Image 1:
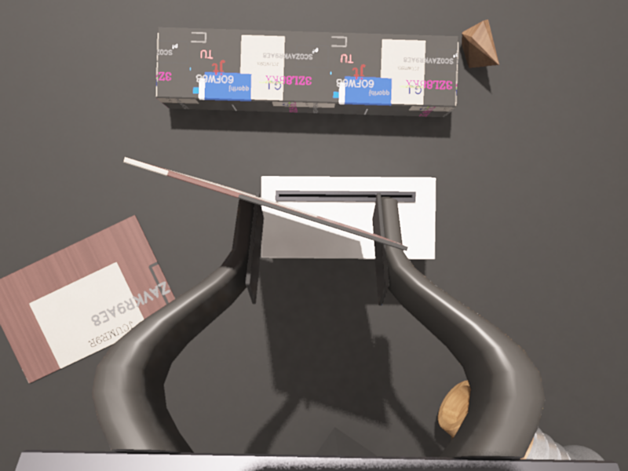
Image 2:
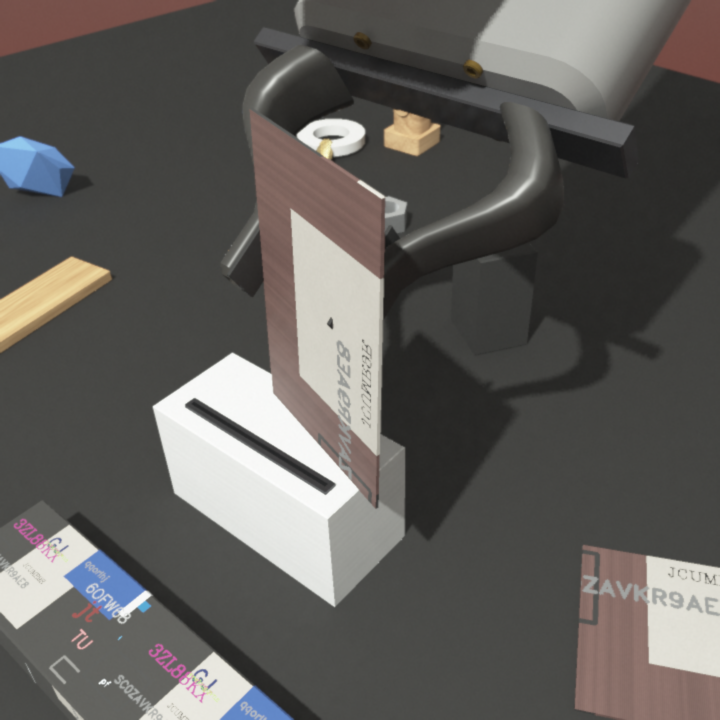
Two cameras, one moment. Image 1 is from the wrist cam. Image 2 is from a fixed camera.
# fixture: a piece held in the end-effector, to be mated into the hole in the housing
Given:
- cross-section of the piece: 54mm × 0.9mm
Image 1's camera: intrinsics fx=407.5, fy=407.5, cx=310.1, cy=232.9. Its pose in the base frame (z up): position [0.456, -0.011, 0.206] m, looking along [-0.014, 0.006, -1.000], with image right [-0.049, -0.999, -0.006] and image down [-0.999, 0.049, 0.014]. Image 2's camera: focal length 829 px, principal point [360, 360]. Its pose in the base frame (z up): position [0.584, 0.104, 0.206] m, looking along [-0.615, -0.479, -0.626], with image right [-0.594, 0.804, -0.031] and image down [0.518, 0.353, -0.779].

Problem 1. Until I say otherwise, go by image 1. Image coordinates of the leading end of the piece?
[293, 208]

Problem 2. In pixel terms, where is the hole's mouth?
[345, 195]

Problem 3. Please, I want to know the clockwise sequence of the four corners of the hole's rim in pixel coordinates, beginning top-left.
[281, 193], [410, 194], [409, 197], [281, 196]

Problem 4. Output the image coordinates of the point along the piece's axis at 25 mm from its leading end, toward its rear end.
[289, 208]

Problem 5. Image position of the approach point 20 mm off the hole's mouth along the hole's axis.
[350, 191]

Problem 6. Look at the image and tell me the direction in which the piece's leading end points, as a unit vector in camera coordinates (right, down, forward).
[0.02, -0.05, 1.00]

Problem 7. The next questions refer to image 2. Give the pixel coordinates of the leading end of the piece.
[321, 446]

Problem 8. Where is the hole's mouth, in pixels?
[255, 441]

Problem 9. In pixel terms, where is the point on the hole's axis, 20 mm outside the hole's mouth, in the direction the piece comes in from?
[247, 388]

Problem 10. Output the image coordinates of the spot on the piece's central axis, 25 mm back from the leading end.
[318, 375]

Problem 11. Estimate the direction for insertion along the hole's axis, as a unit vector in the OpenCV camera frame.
[0.03, 0.78, 0.63]

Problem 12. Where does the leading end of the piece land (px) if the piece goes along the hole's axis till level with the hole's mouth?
[322, 462]

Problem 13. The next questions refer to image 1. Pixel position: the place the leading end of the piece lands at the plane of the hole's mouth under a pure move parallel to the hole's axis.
[294, 209]

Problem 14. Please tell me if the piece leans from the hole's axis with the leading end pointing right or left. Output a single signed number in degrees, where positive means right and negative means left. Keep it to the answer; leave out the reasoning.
0.7

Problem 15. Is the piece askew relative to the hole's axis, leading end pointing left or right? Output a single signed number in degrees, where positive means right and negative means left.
0.7

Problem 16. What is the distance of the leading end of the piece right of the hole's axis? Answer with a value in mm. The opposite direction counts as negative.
-21

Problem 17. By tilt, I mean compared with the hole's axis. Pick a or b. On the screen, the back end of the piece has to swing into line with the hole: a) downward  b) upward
b

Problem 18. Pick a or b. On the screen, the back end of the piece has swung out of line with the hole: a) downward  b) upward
a

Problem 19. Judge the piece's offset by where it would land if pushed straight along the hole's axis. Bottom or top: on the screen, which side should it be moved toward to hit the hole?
top

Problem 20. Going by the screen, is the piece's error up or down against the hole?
The error is down on the screen.

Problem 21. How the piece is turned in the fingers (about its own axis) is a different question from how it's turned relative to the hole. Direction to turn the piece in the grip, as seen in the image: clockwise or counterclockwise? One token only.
counterclockwise

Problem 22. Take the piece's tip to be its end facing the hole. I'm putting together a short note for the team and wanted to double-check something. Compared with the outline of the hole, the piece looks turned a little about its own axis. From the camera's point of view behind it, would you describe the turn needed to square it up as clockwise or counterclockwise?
Counterclockwise

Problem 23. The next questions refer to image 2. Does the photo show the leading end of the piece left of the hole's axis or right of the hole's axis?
Right

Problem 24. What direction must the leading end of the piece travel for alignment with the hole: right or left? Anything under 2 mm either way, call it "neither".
Left
